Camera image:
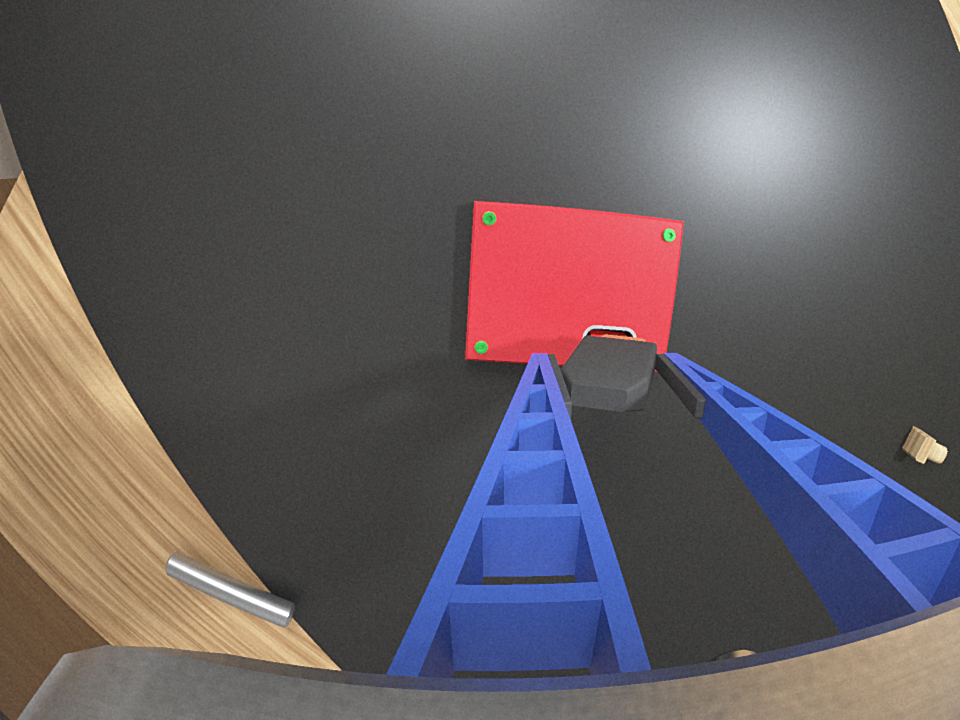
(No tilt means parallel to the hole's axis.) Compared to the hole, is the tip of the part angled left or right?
Right.
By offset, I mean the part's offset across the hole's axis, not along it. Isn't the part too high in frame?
Yes
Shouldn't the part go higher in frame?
No
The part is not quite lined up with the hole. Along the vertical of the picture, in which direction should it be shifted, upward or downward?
Downward
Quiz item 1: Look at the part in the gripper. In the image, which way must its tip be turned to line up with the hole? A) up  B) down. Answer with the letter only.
B
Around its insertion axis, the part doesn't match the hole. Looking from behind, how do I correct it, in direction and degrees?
Clockwise by 4°
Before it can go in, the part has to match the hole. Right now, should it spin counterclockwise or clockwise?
clockwise
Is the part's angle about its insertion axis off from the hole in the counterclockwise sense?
Yes.
